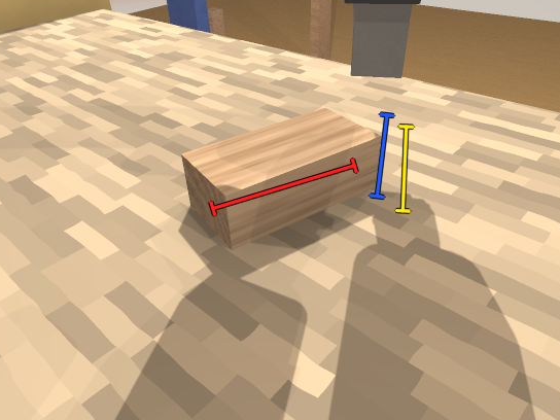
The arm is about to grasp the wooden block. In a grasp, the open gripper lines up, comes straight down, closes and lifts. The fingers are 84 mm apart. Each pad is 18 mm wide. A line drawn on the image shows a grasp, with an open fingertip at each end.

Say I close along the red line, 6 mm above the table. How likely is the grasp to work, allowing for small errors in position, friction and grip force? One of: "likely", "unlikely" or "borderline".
unlikely
